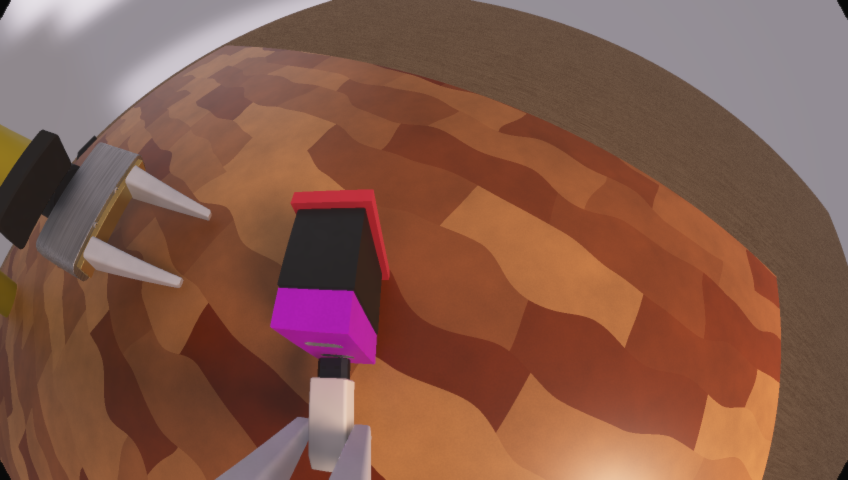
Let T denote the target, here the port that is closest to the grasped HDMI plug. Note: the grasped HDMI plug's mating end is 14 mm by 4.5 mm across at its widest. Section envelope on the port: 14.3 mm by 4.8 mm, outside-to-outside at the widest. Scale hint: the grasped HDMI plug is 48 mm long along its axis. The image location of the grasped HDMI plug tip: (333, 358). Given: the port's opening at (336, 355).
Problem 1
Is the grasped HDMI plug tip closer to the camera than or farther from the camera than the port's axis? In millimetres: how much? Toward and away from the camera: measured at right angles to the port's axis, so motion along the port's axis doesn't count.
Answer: Hard to tell from this view: probably between 10.0 mm closer and 1.0 mm farther. A closer look or another angle would help.

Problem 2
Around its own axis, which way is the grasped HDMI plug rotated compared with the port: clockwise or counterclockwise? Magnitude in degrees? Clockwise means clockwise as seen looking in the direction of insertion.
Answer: 11 deg counterclockwise

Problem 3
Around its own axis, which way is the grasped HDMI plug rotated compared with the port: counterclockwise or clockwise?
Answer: counterclockwise
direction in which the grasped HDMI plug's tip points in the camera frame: [-0.04, -0.83, 0.56]
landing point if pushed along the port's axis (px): (333, 353)
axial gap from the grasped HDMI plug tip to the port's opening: 2.1 mm
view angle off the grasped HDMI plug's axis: 80 deg
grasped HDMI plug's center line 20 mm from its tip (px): (331, 405)

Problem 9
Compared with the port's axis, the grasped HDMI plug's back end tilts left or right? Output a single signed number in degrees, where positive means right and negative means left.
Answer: 2

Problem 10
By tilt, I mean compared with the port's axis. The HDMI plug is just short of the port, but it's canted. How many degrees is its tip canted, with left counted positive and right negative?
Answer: +2°
